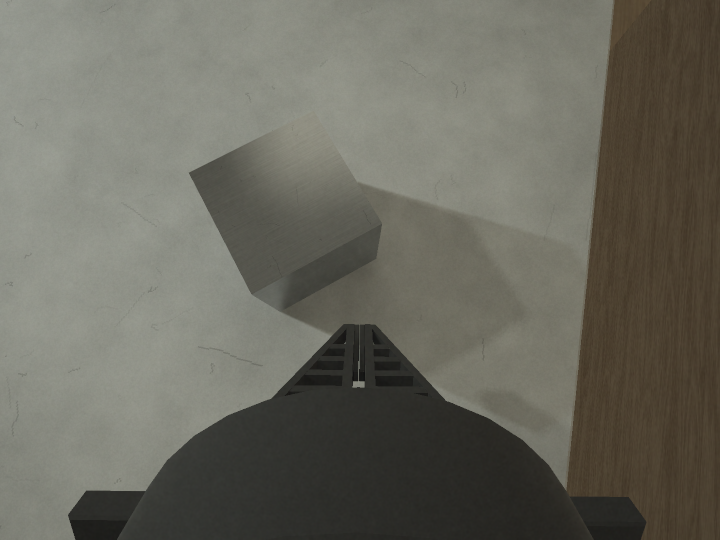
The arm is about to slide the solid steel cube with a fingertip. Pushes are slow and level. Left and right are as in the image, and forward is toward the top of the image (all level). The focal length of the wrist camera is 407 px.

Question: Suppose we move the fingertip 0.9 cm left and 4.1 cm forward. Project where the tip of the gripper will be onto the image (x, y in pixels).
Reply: [336, 227]

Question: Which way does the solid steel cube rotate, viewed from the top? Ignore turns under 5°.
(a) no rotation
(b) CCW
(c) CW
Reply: b
